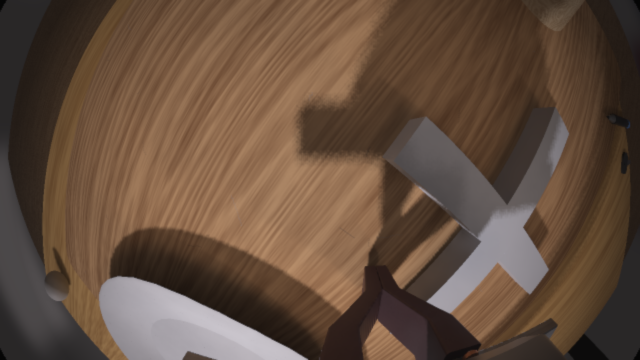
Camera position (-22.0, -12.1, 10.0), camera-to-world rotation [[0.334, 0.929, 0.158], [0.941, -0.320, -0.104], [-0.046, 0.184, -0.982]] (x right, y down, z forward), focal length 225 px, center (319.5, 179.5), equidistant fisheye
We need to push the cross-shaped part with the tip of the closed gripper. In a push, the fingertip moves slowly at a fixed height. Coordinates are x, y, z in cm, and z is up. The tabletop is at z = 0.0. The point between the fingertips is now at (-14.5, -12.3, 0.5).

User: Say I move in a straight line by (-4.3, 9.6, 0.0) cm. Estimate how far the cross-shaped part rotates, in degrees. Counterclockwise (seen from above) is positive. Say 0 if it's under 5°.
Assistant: -44
